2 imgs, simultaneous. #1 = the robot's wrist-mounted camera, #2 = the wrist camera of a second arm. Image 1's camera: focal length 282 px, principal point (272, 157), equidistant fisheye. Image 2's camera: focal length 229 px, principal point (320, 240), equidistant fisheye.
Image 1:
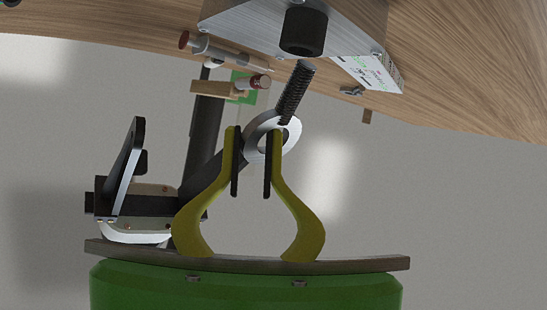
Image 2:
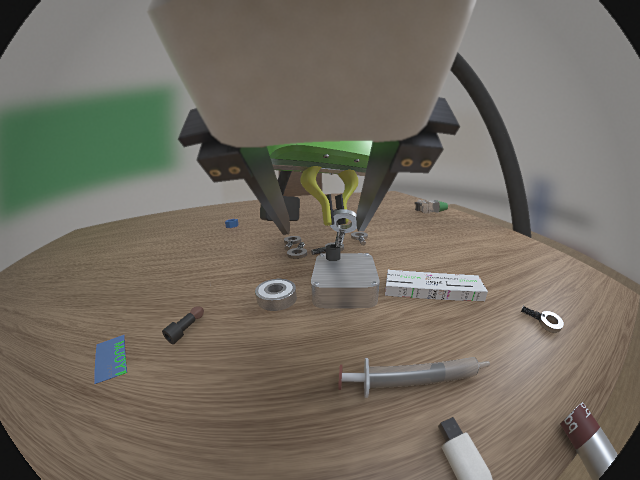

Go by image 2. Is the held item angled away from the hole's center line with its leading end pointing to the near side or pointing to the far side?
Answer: far side

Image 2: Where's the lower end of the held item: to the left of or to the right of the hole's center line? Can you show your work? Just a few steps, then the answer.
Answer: Leading end at (338, 244), hole at (333, 246)
Gap along the axis ≈ 3.0 mm
Pushed straight in, it lands at (338, 246)
Its miss has a component of 5.4 px right
Scale that way ≈ 0.96 px/mm
Offset = 5.4 / 0.96 = 5.6 mm
=> right

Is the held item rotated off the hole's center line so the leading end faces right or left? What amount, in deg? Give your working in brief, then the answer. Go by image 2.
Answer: Leading end at (338, 244)
30 mm back along its center line: (343, 225)
If it were straight, that would be at (337, 215)
The difference has a component of 4.8 px right
At about 1.04 px/mm, that's 4.8 / 1.04 = 4.6 mm
Its back end leans asin(4.6 / 30) = 9° that way, so its leading end points left
=> left, 9°

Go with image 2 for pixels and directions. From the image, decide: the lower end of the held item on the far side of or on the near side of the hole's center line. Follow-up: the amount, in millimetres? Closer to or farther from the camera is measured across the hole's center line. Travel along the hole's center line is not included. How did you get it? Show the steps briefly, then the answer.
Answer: Image 2: leading end at (338, 244), hole at (333, 246)
Image 1: leading end at (307, 64), hole at (300, 50)
Let g be the gap along the axis, d the offset away from image 2's camera, and s the offset to the right in image 2
s ≈ 5.6 mm
In image 2 it looks 2.4 mm out along the axis: 0.93 g + 0.36 d = 2.4
In image 1 it looks 3.4 mm across the axis (right is positive): 0.67 d + 0.74 s = 3.4
Solving: g = 3.0 mm, d = -1.1 mm
=> near side, 1.1 mm
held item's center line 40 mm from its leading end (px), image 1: (266, 146)
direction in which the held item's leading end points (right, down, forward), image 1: [0.38, -0.71, -0.60]
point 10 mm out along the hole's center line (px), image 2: (332, 237)
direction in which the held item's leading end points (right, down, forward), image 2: [-0.09, 0.60, 0.80]
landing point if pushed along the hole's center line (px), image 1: (309, 56)
